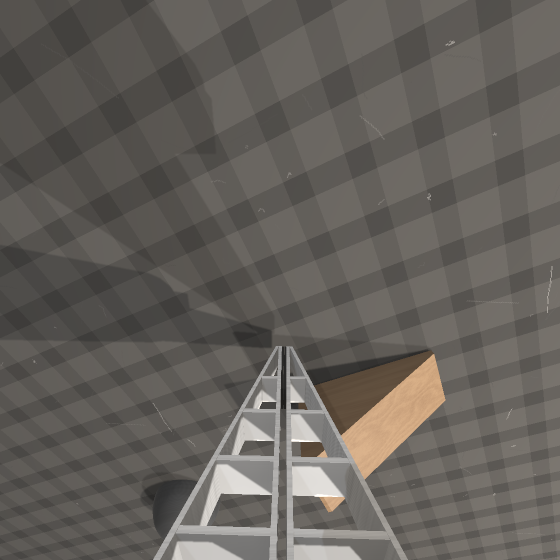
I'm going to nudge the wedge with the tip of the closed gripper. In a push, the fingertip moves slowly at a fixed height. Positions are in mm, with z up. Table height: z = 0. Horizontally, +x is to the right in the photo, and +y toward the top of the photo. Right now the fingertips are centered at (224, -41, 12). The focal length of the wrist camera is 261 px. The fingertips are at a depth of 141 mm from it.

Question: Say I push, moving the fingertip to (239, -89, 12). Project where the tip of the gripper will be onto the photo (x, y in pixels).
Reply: (307, 419)

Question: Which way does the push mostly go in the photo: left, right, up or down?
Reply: down

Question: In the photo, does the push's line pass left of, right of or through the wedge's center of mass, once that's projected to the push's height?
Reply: Left of it

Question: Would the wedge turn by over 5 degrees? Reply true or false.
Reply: true

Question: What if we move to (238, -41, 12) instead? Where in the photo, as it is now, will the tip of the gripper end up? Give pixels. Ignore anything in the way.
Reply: (308, 354)

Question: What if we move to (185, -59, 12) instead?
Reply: (215, 380)

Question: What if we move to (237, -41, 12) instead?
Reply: (307, 355)

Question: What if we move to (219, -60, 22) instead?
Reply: (273, 395)
